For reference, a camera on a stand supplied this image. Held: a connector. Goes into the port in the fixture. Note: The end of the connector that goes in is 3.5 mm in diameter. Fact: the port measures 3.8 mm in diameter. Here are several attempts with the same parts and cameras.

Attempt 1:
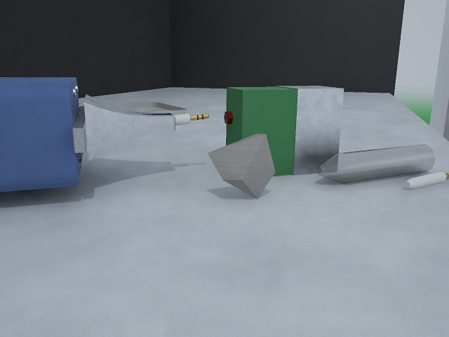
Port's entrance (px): [225, 117]
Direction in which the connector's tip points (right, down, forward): [0.96, -0.16, 0.22]

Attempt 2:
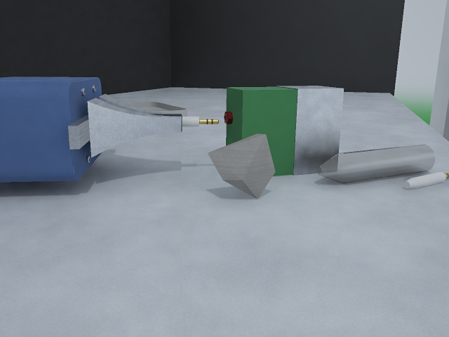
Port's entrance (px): [225, 117]
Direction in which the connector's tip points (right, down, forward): [0.99, -0.01, 0.12]

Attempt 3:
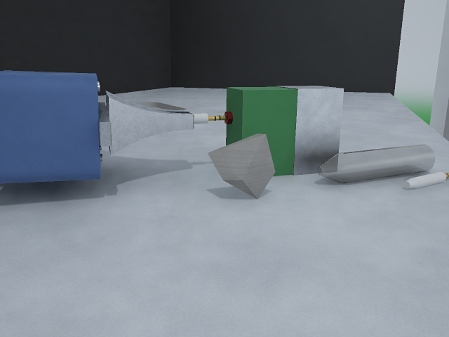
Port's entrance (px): [225, 117]
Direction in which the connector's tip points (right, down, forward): [0.95, -0.07, 0.29]

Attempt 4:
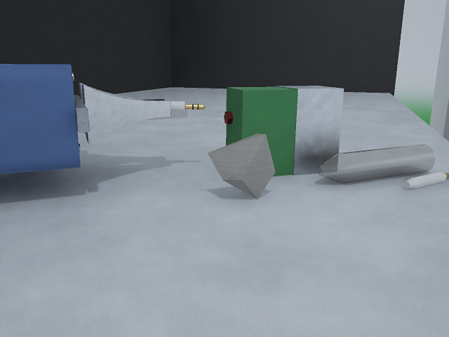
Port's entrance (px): [225, 117]
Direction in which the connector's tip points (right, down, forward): [1.00, 0.00, 0.09]

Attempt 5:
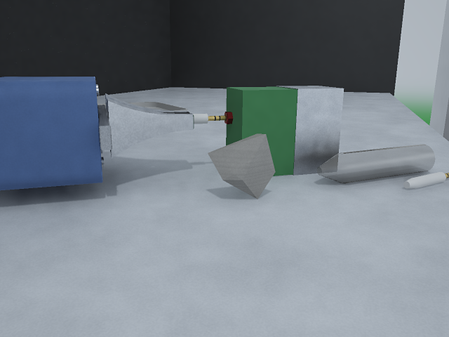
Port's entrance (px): [225, 117]
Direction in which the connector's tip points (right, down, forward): [0.95, -0.07, 0.29]

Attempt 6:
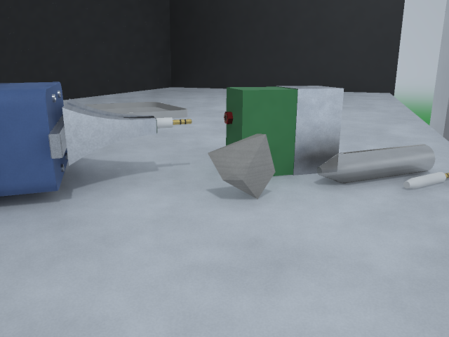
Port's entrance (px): [225, 117]
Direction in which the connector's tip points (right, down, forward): [0.96, -0.09, 0.28]

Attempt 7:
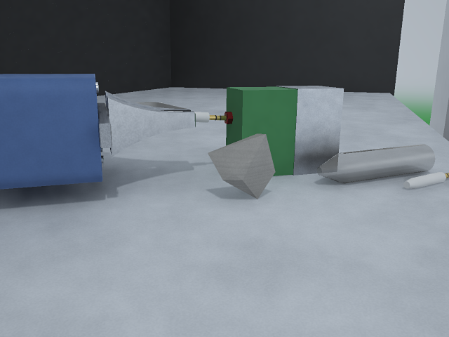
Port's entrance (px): [225, 117]
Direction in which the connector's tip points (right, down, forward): [0.92, -0.02, 0.39]

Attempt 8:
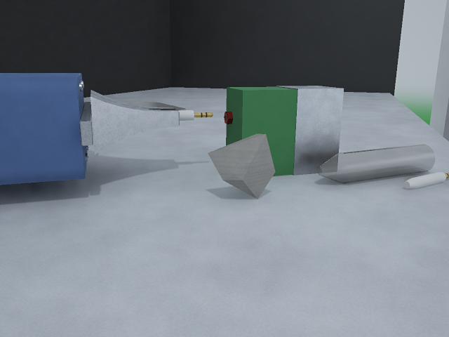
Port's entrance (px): [225, 117]
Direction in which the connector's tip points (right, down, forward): [0.96, -0.06, 0.26]
